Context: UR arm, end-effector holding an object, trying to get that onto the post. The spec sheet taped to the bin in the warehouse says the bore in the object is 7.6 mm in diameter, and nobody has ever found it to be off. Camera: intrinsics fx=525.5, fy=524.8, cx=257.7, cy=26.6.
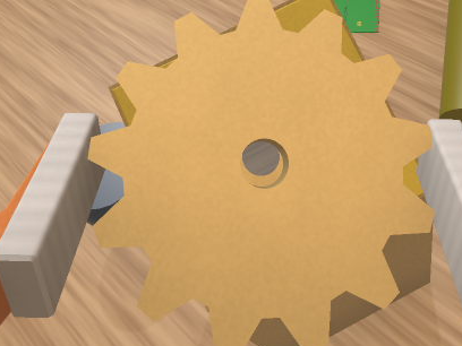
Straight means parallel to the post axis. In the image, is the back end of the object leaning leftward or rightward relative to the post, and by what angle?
Rightward, 2.4°
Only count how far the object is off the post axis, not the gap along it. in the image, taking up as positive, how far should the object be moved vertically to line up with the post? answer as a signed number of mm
+1 mm
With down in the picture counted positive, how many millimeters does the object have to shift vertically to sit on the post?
-1 mm
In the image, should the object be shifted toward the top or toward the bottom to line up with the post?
Toward the top
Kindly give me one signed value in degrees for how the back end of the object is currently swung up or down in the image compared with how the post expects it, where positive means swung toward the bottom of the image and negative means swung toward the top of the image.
-5.1°
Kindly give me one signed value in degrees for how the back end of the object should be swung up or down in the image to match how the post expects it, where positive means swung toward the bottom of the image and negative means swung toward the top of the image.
+5.1°
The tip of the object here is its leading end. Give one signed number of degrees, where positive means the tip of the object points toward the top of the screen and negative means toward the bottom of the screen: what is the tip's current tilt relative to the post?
-5.1
